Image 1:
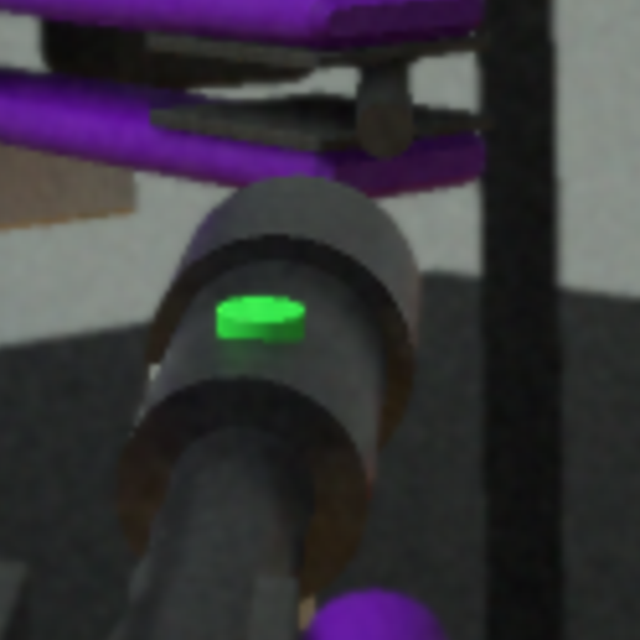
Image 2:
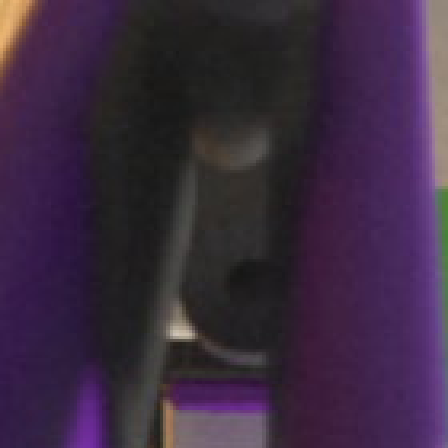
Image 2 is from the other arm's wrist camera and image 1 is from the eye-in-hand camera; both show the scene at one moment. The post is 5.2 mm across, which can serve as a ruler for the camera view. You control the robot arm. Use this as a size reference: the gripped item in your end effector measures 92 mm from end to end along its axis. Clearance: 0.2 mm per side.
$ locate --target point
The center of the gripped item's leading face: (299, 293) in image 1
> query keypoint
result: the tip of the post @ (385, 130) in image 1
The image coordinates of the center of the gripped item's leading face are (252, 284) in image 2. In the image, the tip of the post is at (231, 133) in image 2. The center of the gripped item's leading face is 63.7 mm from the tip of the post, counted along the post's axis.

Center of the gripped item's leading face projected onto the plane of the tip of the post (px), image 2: (265, 220)
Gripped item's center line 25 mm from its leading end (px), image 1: (266, 411)
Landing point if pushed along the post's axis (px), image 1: (318, 103)
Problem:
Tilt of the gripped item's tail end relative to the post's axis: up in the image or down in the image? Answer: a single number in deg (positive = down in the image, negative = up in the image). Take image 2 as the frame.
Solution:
+3
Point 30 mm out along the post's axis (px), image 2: (231, 188)
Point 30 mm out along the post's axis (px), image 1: (388, 208)
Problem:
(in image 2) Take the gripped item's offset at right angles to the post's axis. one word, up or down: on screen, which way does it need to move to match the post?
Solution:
up
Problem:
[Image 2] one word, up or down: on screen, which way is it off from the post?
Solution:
down
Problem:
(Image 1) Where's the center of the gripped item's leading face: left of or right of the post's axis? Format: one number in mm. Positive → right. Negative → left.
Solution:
-6.0
